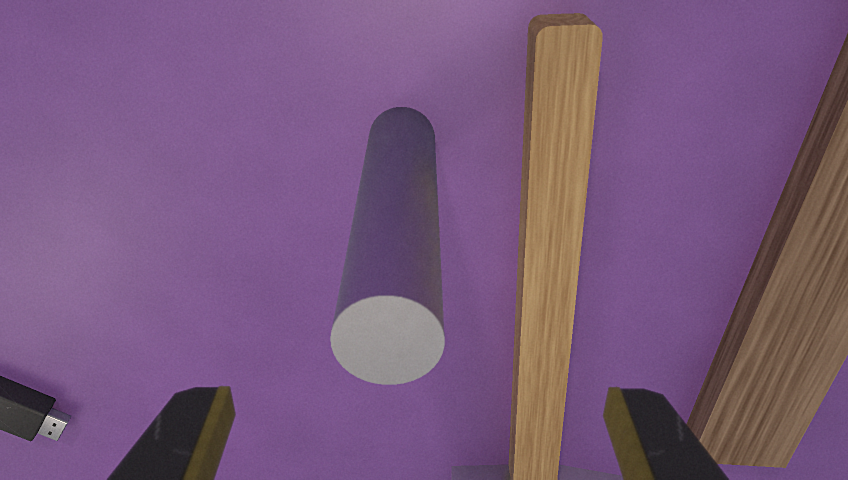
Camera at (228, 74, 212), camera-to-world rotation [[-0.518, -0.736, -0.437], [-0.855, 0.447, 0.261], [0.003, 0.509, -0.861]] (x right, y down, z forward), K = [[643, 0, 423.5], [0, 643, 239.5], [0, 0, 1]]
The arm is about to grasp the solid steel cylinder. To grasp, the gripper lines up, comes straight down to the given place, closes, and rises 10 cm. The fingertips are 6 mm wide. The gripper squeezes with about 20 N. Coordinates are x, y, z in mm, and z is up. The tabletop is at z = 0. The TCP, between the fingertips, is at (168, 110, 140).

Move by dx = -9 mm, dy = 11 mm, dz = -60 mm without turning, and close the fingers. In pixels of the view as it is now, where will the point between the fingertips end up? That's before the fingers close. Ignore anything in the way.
(402, 259)

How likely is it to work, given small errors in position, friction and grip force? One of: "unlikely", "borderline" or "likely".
likely

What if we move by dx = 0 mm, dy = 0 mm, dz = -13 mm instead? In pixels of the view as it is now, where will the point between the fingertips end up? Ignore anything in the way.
(419, 344)

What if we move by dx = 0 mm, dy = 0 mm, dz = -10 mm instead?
(419, 357)

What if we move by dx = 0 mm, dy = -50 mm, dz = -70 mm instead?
(611, 89)

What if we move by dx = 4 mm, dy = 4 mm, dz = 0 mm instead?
(382, 395)
